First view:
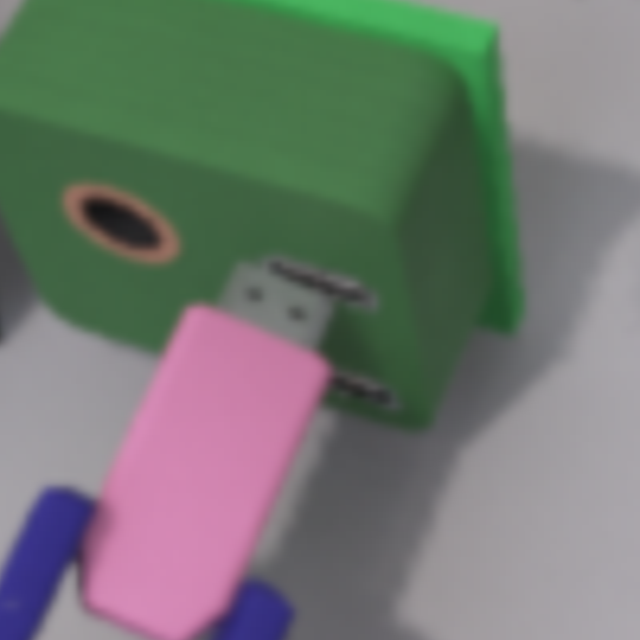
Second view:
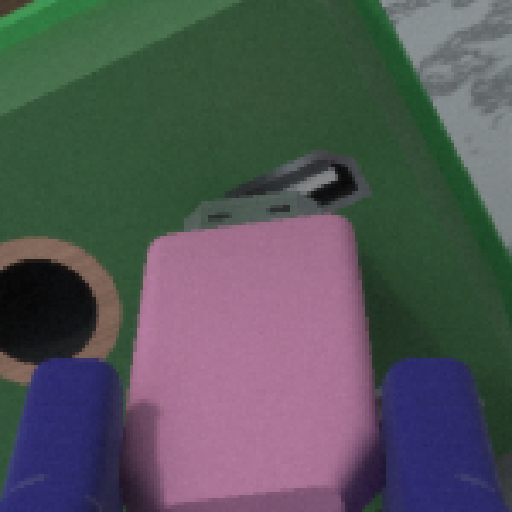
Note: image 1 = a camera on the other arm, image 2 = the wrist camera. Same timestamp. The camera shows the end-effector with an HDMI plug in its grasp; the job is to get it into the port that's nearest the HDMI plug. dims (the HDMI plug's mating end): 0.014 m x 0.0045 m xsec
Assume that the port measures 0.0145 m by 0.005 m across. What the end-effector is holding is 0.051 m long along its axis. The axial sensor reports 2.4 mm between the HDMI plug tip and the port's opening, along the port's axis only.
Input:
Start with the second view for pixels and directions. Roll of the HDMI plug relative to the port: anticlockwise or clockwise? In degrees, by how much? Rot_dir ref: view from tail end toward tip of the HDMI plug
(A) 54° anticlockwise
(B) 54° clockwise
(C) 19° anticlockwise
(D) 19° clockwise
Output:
D
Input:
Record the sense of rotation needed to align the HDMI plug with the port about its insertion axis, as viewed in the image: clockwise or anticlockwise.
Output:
anticlockwise
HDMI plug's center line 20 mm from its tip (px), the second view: (252, 311)
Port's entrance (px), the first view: (318, 281)
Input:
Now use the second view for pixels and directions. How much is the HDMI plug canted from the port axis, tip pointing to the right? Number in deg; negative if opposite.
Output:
-1
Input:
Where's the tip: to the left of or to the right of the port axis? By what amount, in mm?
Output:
Left, 4 mm
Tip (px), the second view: (252, 214)
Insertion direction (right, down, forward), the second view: [0.01, -0.24, 0.97]
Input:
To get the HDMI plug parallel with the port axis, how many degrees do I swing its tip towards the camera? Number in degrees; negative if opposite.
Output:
0
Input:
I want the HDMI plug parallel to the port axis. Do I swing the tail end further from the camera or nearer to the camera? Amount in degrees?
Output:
0°
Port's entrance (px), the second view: (287, 198)
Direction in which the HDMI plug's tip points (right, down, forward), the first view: [0.32, -0.84, 0.44]
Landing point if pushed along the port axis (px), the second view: (252, 204)
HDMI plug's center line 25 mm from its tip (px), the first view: (211, 446)
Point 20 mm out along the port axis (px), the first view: (258, 408)
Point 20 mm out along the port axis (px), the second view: (288, 292)
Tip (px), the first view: (285, 284)
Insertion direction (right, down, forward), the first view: [0.33, -0.84, 0.44]
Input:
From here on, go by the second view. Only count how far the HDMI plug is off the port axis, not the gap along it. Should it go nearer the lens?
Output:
Yes
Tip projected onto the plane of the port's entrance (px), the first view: (293, 270)
